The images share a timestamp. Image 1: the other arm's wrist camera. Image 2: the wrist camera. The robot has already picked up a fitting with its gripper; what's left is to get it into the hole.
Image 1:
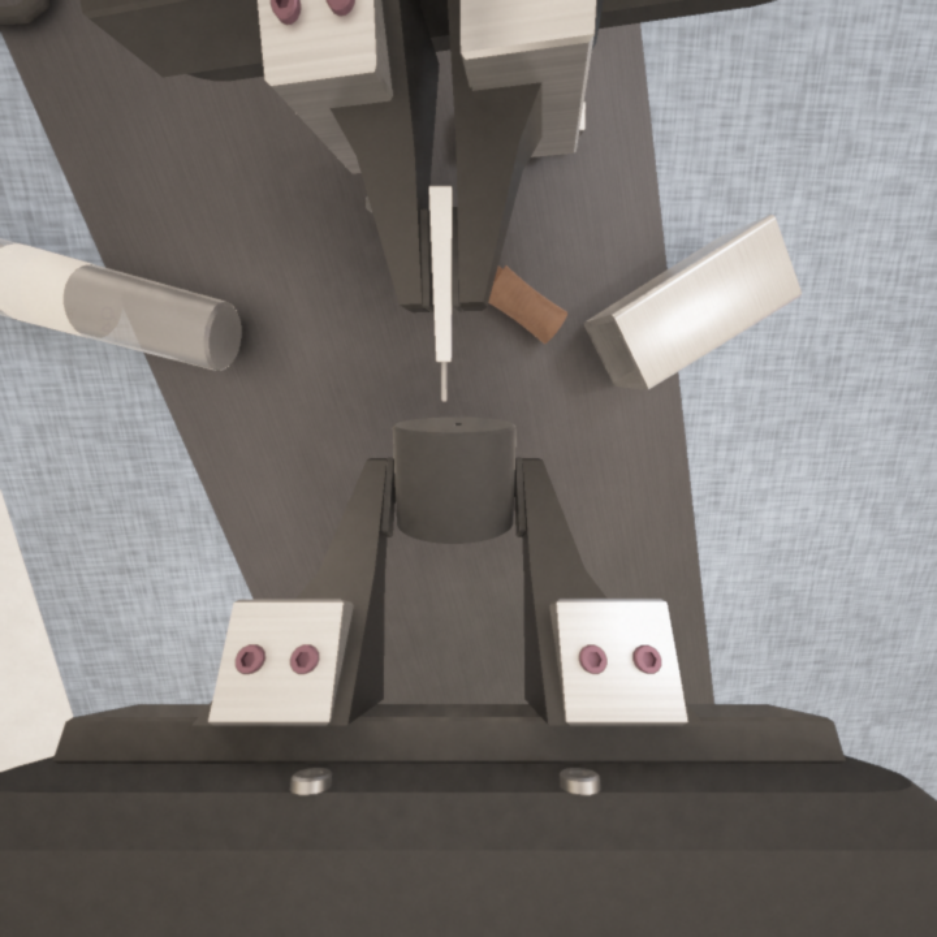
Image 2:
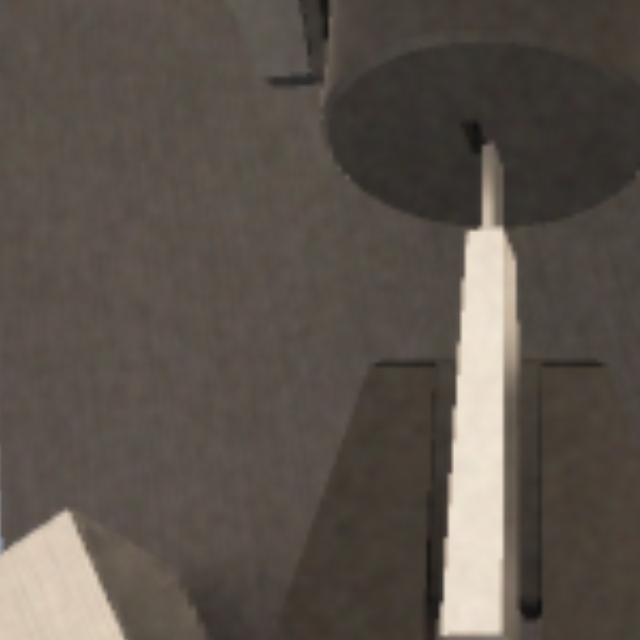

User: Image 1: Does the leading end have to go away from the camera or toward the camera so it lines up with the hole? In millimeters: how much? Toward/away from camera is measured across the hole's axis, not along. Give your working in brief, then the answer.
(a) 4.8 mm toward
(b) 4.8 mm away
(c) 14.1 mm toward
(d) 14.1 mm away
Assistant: Image 1: leading end at (444, 400), hole at (458, 424)
Image 2: leading end at (493, 158), hole at (475, 138)
Let g be the gap along the axis, d the offset away from image 1's camera, and s the offset to the right in image 1
s ≈ -2.7 mm
In image 1 it looks 4.6 mm out along the axis: 0.99 g + 0.13 d = 4.6
In image 2 it looks 1.3 mm out along the axis: 0.82 g + 0.55 d + 0.15 s = 1.3
Solving: g = 5.3 mm, d = -4.8 mm
Answer: b

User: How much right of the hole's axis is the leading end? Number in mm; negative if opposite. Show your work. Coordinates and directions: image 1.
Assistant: Leading end at (444, 400), hole at (458, 424)
Gap along the axis ≈ 5.2 mm
Pushed straight in, it lands at (445, 427)
Its miss has a component of 13.4 px left
Scale that way ≈ 4.99 px/mm
Offset = 13.4 / 4.99 = 2.7 mm
Answer: -2.7
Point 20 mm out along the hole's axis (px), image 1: (457, 321)
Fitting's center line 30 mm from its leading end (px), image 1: (442, 226)
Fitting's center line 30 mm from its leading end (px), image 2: (485, 570)
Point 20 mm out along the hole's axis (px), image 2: (468, 378)
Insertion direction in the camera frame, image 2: [0.01, -0.91, 0.41]
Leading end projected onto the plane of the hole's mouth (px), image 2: (495, 97)

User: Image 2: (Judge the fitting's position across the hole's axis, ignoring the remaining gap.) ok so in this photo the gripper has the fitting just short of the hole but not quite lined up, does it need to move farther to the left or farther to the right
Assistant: farther to the left

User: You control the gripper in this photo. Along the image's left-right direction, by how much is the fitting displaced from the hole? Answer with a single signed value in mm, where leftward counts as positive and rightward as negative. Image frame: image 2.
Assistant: -1.4 mm
